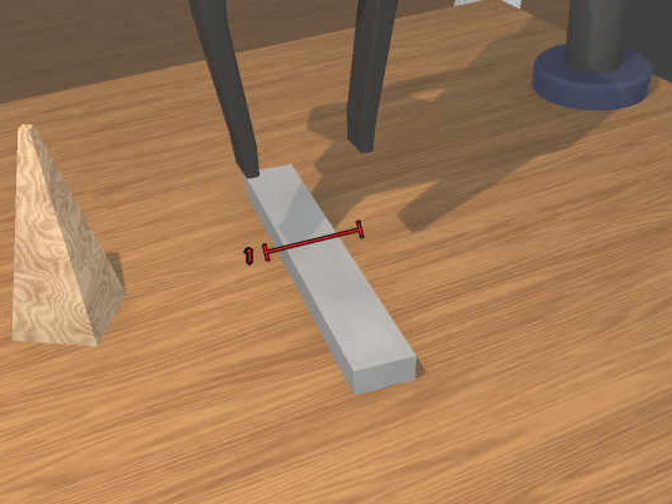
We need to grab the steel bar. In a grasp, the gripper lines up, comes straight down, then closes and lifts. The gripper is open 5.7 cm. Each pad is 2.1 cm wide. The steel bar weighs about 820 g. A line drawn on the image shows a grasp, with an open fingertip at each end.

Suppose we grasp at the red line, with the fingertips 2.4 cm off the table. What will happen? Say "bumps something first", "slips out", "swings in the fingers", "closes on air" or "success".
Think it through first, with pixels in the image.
Open fingertips: (266, 252) and (360, 229)
Way in: clear.
Between the pads: nothing. They close 0.8 cm short of it.
Answer: closes on air
